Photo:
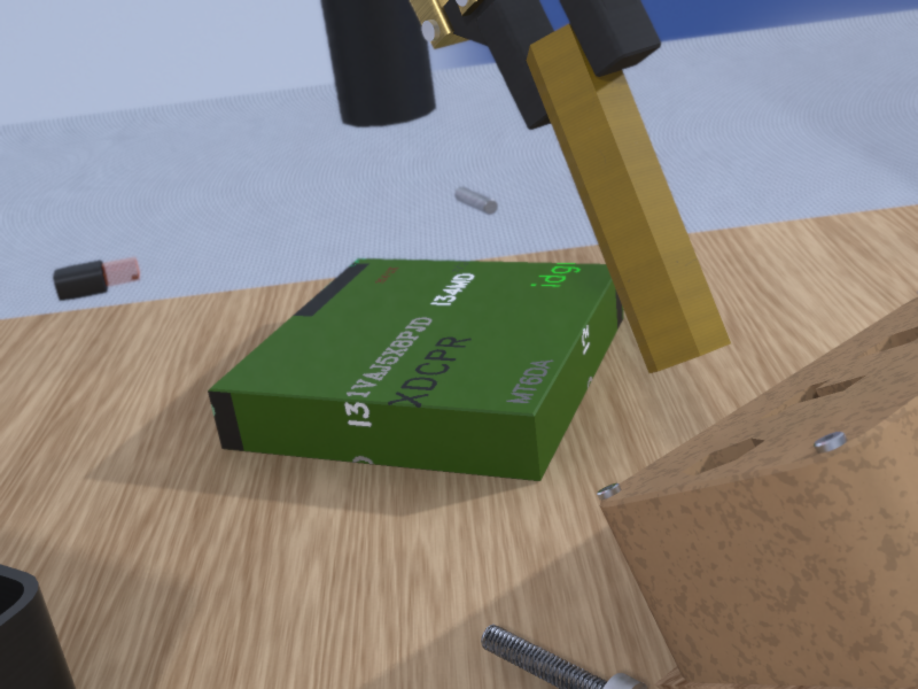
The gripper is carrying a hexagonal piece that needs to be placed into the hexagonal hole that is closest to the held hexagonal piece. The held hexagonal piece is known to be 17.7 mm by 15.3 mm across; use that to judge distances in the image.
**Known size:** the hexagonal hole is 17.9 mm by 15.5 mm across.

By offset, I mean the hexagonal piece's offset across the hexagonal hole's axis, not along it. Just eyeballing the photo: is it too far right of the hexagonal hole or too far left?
It's too far right.
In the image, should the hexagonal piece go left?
Yes
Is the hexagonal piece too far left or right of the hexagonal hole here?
right
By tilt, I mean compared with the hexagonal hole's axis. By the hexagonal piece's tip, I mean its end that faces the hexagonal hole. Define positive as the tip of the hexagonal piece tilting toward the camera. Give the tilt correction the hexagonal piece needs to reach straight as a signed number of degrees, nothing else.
-3
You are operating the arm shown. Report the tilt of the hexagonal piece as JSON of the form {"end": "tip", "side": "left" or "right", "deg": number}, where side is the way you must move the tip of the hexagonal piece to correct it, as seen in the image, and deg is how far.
{"end": "tip", "side": "right", "deg": 4}
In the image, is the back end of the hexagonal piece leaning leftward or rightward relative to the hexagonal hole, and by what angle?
Rightward, 4°
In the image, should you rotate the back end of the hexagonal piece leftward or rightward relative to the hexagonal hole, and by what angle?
Leftward, 4°
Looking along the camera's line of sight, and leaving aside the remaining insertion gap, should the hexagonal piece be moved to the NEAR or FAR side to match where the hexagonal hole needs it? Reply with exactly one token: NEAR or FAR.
NEAR
